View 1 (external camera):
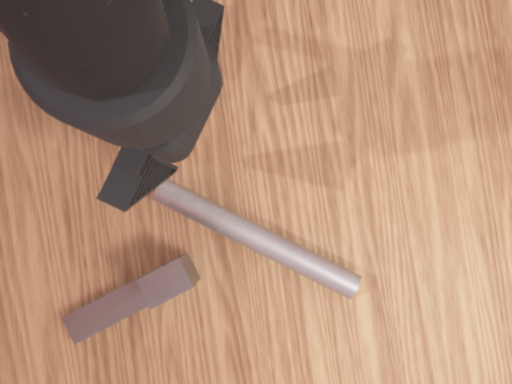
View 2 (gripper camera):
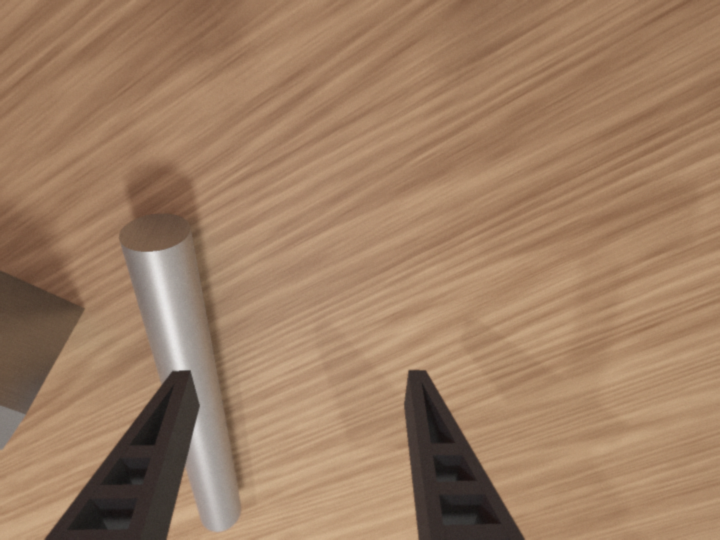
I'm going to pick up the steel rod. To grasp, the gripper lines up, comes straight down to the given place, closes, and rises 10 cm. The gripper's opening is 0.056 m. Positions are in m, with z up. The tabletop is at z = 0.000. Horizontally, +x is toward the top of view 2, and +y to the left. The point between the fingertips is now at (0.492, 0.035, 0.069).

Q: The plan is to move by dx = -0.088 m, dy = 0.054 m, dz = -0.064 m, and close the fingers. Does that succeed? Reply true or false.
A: true
